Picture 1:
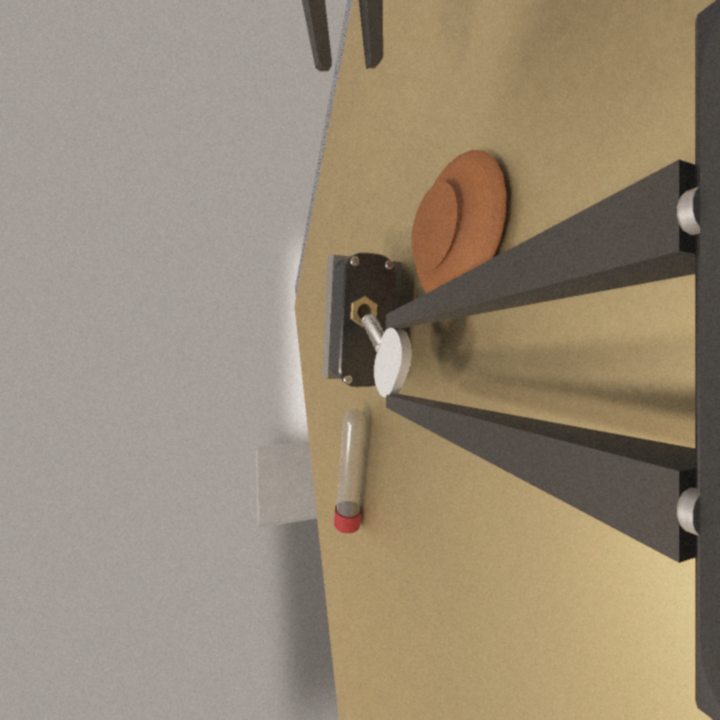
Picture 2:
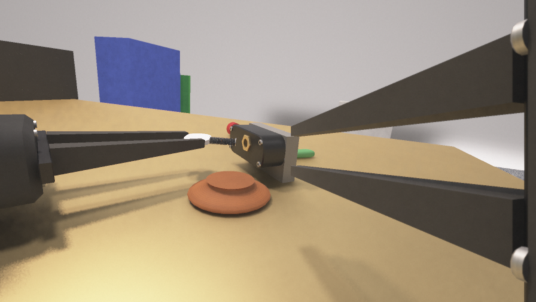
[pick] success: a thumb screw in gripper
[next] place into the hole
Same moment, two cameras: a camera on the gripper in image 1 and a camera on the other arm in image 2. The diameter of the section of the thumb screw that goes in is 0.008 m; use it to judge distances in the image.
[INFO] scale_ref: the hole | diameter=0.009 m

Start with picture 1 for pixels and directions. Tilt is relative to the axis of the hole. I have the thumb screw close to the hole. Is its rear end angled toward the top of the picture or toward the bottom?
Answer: Bottom
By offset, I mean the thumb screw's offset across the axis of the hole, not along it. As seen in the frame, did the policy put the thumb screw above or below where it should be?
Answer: Below
